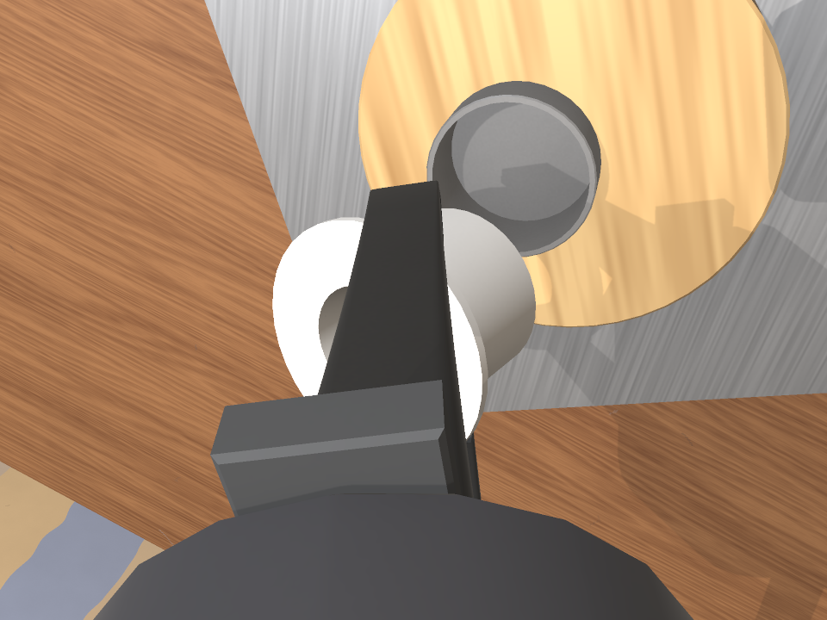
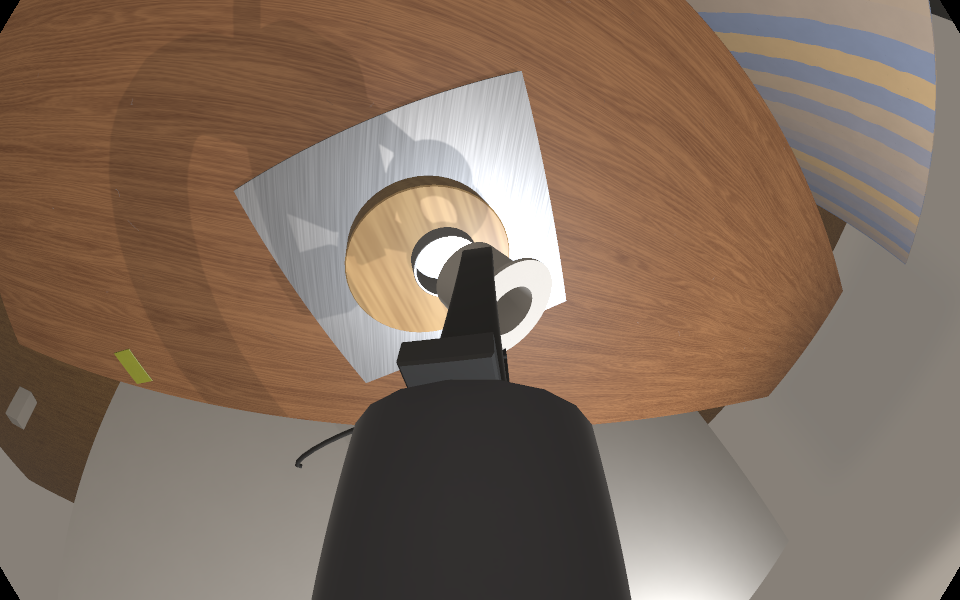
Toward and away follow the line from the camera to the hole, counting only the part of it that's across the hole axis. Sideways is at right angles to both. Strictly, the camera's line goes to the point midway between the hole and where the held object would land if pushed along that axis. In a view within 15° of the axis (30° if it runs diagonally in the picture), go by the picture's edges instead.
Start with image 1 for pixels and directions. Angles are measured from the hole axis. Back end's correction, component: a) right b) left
a

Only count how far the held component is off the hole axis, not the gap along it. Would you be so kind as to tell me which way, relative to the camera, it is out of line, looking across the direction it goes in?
Away from the camera

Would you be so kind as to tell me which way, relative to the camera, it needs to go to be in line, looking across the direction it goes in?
Toward the camera

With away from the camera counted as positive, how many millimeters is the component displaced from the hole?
15 mm
